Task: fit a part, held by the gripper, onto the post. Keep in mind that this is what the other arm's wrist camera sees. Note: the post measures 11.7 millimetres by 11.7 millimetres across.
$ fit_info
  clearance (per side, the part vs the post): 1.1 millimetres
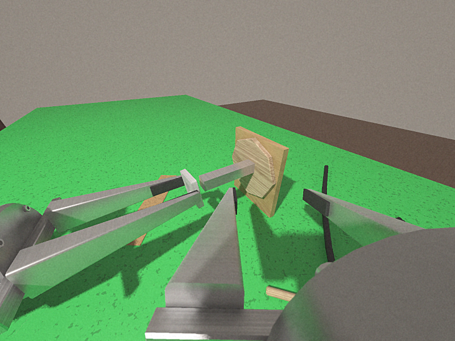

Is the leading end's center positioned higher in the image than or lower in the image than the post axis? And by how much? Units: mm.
Lower, 1 mm
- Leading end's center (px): (194, 186)
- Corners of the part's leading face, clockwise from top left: (184, 168), (196, 180), (204, 206), (192, 191)
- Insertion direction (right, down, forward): [0.84, -0.29, 0.45]
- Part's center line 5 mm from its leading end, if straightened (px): (189, 188)
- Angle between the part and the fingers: 6°
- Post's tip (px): (201, 183)
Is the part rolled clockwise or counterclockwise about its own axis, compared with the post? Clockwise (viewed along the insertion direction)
Counterclockwise
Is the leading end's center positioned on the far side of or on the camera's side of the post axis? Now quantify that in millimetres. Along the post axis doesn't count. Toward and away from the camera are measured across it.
Can't tell exactly from this view: somewhere between 4 mm to the camera's side and 10 mm to the far side. A closer look or another angle would help.
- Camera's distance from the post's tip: 15.7 cm
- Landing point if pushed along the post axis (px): (200, 184)
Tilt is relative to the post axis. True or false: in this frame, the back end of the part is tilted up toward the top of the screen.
False
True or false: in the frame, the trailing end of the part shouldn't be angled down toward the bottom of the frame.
True
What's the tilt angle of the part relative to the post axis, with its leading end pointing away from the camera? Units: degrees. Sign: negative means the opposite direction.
-3
